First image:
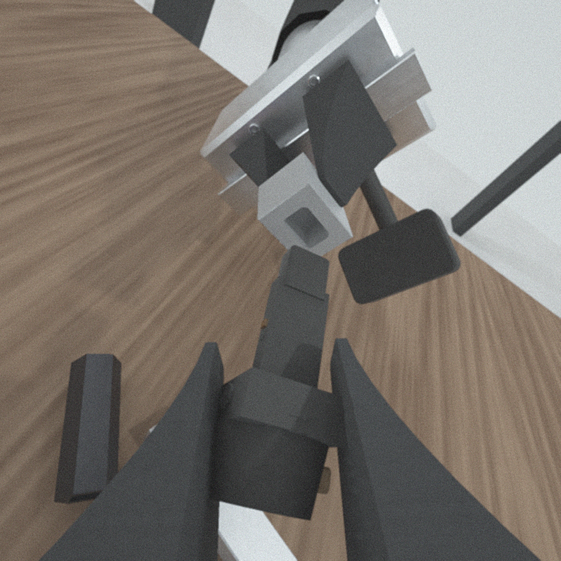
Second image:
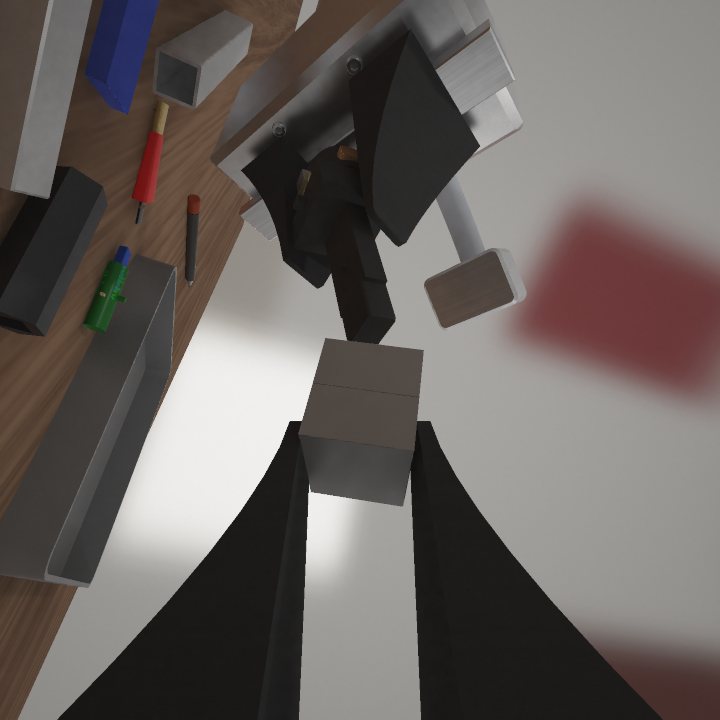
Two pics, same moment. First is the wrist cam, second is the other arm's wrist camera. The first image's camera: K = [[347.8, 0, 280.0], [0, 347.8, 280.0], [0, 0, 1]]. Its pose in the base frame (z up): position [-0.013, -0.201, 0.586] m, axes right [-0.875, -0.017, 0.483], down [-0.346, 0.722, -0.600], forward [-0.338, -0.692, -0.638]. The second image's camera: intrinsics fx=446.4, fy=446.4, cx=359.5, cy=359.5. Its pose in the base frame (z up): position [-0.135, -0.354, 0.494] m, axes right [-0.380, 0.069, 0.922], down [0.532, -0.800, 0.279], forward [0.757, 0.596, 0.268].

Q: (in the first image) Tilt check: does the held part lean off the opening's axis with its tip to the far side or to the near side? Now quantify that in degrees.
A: near side, 14°
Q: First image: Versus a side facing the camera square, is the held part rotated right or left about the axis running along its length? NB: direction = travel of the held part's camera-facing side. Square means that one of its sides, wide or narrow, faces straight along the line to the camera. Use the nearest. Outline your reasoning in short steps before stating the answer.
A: Across its tip, its midline runs from (288, 250) to (323, 266)
Square to the camera, that would run from (286, 254) to (326, 261)
So it's rolled about 23° right
=> right
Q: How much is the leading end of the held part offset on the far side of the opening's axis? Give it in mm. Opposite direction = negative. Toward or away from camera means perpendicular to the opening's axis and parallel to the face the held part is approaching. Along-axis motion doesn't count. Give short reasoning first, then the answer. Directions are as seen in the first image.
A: The first image: tip at (306, 258), opening at (306, 228)
The second image: tip at (371, 333), opening at (372, 379)
Let g be the gap along the axis, d the offset away from the first image's camera, and s the offset to the right in the first image
s ≈ -1.6 mm
In the first image it looks 9.0 mm out along the axis: 0.55 g + 0.84 d + 0.01 s = 9.0
In the second image it looks 11.4 mm out along the axis: 0.81 g + 0.49 d + 0.33 s = 11.4
Solving: g = 13.6 mm, d = 1.8 mm
=> 1.8
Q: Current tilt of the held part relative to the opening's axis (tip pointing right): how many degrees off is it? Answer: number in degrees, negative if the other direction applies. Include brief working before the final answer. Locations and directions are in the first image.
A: Tip at (306, 258)
50 mm back along its center line: (275, 426)
If it were straight, that would be at (327, 407)
The difference has a component of 57.9 px left
At about 4.52 px/mm, that's 57.9 / 4.52 = 12.8 mm
Its tail end leans asin(12.8 / 50) = 15° that way, so its tip points right
=> 15
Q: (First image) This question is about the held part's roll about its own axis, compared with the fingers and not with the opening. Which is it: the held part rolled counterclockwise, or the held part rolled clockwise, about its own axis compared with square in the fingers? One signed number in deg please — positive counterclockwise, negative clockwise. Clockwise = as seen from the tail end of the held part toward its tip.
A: -25
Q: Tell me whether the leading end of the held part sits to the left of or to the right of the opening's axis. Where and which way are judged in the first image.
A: left
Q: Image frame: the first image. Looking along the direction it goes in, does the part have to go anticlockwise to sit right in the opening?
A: No
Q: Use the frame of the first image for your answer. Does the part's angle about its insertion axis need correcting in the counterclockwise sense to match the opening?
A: No.
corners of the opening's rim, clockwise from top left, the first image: (280, 221), (305, 204), (331, 235), (307, 250)
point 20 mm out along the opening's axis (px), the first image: (312, 265)
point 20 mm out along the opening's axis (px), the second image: (383, 318)
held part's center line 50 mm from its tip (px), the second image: (339, 208)
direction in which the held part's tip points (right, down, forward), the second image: [0.19, 0.82, -0.55]
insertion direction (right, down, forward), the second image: [-0.16, 0.77, -0.62]
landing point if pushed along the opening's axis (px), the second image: (363, 376)
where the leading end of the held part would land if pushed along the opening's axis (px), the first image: (302, 234)
